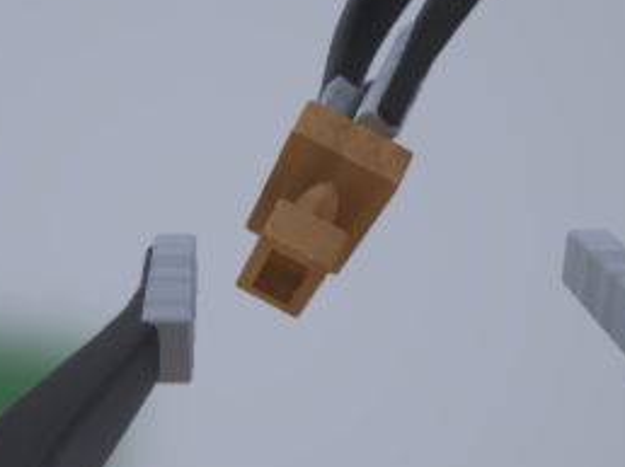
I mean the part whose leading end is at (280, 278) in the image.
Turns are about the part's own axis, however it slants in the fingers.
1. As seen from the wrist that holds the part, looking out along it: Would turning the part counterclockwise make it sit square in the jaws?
Yes
